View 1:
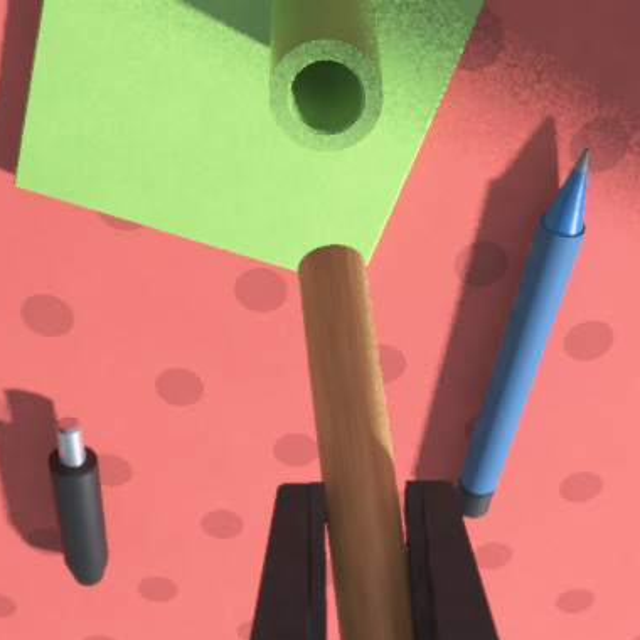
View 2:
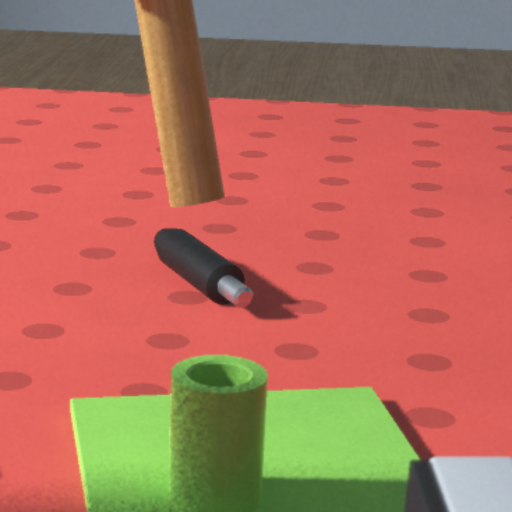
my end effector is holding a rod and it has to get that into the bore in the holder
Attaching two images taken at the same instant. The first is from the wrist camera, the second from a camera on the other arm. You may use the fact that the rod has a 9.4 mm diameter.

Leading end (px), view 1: [331, 268]
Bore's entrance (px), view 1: [326, 97]
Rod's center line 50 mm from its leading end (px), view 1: [373, 598]
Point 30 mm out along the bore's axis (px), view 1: [329, 217]
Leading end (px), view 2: [197, 201]
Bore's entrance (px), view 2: [219, 373]
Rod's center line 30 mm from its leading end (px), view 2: [167, 21]
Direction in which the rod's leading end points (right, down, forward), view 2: [0.18, 0.96, 0.22]
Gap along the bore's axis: 28.5 mm
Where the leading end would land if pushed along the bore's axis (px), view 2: [193, 355]
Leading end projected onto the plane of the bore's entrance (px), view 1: [328, 154]

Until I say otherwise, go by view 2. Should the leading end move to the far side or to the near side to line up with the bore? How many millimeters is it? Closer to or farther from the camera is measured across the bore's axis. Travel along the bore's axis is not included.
Near side, 7.5 mm

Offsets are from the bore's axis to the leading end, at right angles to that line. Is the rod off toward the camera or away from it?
away

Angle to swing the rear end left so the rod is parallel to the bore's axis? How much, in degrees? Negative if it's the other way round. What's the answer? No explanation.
-11.3

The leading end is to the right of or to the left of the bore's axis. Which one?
Left

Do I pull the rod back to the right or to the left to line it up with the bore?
right

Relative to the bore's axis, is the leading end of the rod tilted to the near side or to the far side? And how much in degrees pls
Near side, 9.9°

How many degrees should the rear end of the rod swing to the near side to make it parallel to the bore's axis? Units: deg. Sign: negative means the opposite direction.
9.9

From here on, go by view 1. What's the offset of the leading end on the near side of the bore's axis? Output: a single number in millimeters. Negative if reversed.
-8.8

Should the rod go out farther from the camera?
No

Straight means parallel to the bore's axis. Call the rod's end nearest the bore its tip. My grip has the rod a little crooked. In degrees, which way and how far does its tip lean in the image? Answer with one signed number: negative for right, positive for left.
4.7°

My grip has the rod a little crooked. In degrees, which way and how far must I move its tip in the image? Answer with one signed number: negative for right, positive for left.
-4.7°
